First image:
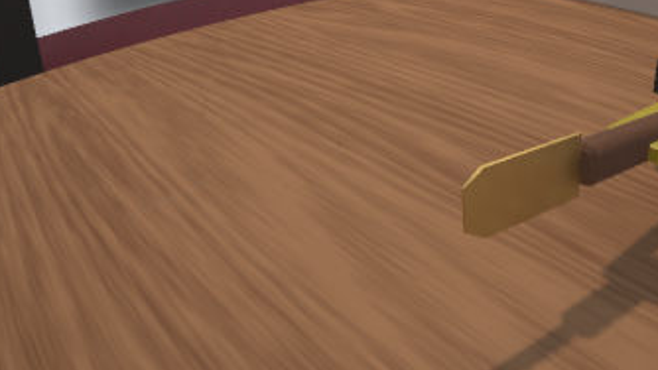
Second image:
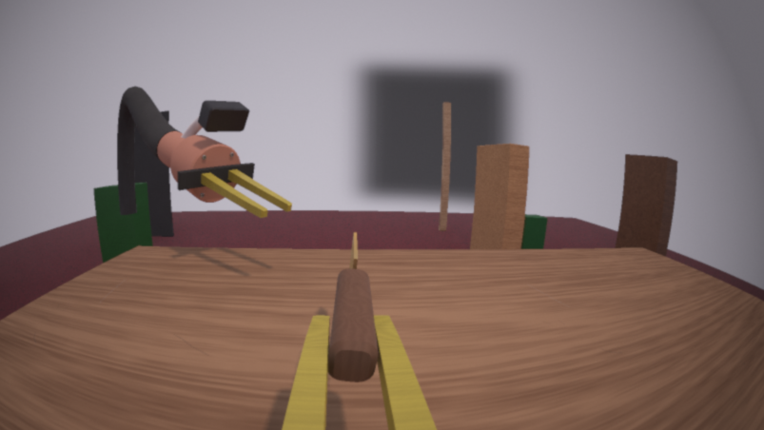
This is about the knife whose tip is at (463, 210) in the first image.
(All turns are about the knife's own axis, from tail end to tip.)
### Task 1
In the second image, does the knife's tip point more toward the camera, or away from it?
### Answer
away

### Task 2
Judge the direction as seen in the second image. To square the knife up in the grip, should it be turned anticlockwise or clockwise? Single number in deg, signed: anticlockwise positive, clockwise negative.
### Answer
+6

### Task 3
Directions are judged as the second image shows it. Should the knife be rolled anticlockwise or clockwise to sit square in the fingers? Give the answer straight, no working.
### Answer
anticlockwise

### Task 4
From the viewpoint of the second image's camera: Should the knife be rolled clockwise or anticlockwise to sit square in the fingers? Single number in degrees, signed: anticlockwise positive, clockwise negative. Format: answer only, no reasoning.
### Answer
+6
